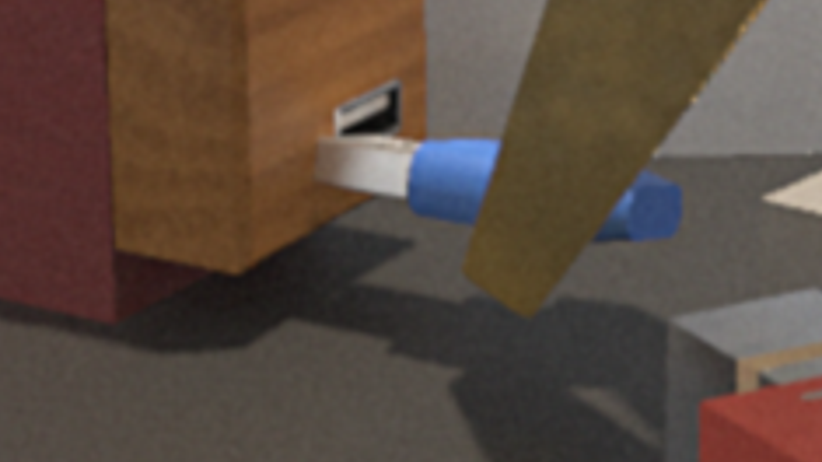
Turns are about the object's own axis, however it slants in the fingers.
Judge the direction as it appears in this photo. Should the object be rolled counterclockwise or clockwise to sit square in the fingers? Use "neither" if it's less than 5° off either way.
Counterclockwise
